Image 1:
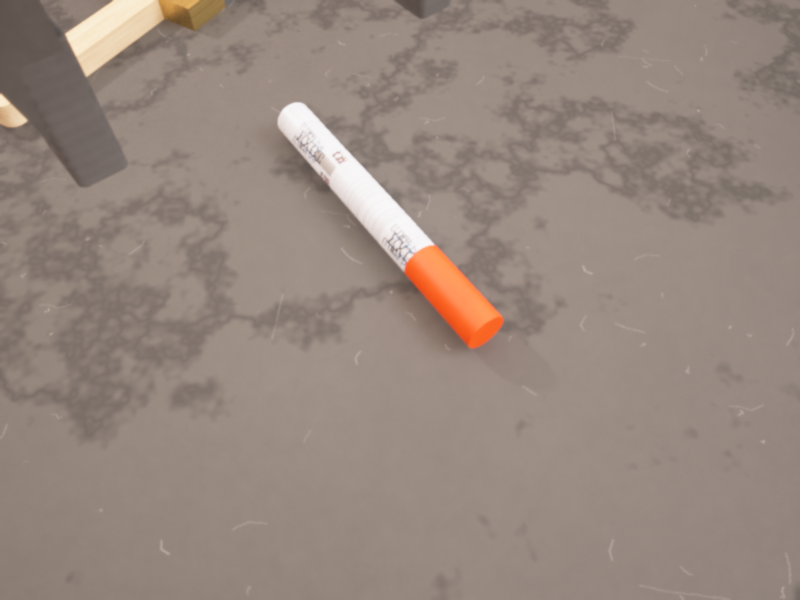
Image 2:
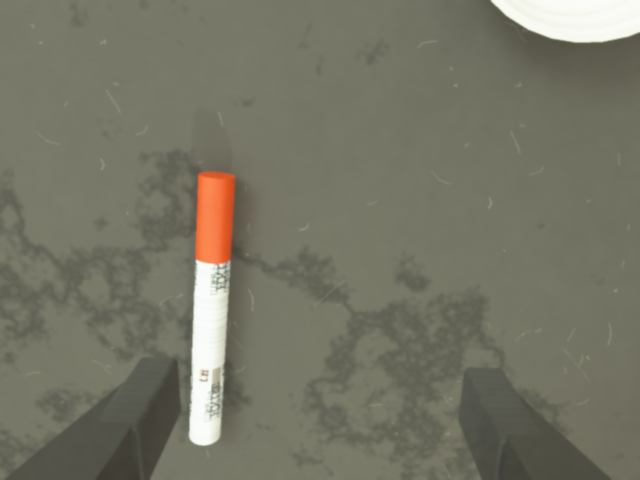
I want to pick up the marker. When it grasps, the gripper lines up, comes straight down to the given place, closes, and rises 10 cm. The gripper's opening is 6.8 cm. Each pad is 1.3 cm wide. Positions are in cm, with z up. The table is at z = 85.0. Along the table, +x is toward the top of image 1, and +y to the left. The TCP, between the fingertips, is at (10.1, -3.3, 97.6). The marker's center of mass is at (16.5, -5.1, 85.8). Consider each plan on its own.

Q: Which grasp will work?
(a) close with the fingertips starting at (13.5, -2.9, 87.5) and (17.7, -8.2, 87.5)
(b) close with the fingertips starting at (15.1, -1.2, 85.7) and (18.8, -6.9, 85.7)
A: (b)
